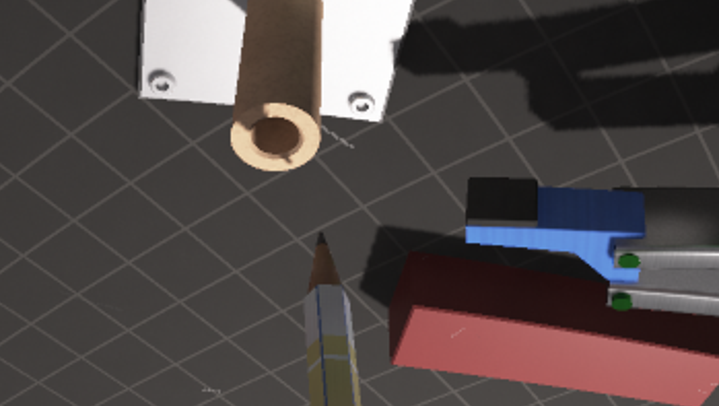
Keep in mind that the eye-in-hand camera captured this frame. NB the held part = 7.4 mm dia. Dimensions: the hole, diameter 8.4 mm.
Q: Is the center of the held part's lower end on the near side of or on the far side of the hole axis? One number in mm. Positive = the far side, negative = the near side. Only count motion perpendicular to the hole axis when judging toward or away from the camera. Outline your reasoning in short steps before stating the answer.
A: Leading end at (320, 233), hole at (275, 138)
Gap along the axis ≈ 11.3 mm
Pushed straight in, it lands at (321, 189)
Its miss has a component of 50.1 px to the far side
Scale that way ≈ 4.27 px/mm
Offset = 50.1 / 4.27 = 11.7 mm
So: 11.7
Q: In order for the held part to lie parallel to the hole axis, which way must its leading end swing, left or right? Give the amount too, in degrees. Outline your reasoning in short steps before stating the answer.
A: Leading end at (320, 233)
30 mm back along its center line: (331, 353)
If it were straight, that would be at (319, 370)
The difference has a component of 11.1 px right
At about 6.62 px/mm, that's 11.1 / 6.62 = 1.7 mm
Its rear end leans asin(1.7 / 30) = 3° that way, so its leading end points left
So: 3° right
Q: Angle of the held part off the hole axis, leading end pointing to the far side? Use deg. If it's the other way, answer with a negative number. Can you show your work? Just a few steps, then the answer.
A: Leading end at (320, 233)
30 mm back along its center line: (331, 353)
If it were straight, that would be at (319, 370)
The difference has a component of 15.7 px to the near side
At about 4.05 px/mm, that's 15.7 / 4.05 = 3.9 mm
Its rear end leans asin(3.9 / 30) = 7° that way, so its leading end points to the far side
So: 7
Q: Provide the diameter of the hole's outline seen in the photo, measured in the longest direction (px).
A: 50
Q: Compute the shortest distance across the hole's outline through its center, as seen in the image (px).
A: 37
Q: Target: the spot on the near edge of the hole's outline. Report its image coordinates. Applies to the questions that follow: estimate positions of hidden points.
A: (275, 119)
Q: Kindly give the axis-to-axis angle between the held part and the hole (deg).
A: 8
